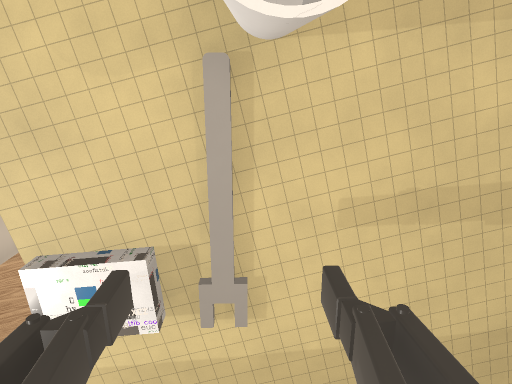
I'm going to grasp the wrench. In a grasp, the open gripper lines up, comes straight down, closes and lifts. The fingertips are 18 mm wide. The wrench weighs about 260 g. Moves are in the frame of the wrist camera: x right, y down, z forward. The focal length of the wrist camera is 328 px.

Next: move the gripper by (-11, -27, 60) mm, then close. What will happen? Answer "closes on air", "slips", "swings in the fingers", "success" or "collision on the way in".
closes on air

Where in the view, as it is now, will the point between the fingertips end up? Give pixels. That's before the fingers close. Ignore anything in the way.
(219, 220)

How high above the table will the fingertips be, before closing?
13 mm

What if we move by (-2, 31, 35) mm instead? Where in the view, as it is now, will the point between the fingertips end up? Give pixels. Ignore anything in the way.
(228, 322)

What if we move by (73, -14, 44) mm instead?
(351, 243)
